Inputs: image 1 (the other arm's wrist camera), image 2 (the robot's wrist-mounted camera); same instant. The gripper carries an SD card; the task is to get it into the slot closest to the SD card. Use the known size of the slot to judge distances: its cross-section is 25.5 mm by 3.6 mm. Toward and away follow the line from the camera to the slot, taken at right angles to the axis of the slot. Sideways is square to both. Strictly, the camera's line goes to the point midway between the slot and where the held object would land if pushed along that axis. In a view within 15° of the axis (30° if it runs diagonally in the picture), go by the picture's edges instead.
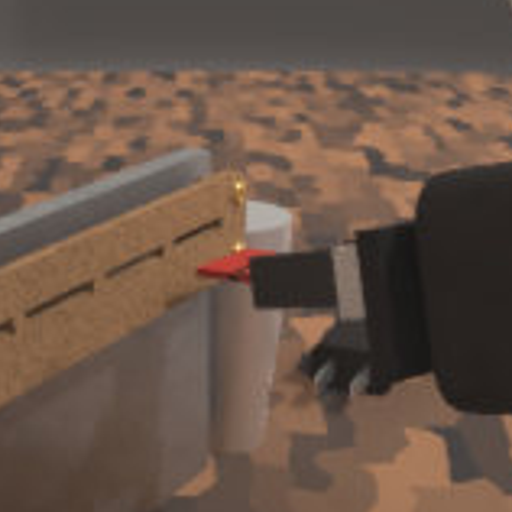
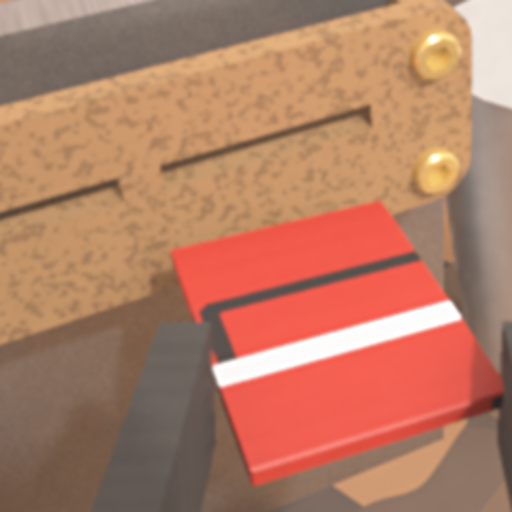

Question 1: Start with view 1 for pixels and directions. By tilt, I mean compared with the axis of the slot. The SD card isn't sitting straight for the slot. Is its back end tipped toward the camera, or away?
Toward

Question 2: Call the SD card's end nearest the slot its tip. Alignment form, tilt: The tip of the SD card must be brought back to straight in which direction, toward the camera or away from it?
The tip must be brought back 4° toward the camera.

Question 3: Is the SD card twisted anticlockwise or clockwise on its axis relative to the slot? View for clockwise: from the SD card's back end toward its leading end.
clockwise

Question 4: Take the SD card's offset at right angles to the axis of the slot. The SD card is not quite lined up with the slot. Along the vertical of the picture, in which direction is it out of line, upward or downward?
Downward

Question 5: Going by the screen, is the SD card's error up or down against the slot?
The error is down on the screen.
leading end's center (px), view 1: [221, 261]
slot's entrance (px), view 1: [198, 234]
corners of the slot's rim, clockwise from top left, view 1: [172, 240], [221, 216], [221, 229], [172, 253]
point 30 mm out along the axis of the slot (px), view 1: [303, 251]
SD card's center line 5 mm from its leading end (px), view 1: [238, 263]
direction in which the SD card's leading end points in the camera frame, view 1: [-0.84, -0.09, 0.54]
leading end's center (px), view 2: [279, 231]
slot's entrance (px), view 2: [270, 146]
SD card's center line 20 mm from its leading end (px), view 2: [339, 347]
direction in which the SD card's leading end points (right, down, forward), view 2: [-0.37, -0.46, 0.81]
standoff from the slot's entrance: 8.3 mm
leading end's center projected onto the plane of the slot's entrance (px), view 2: [254, 189]
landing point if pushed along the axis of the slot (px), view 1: [193, 256]
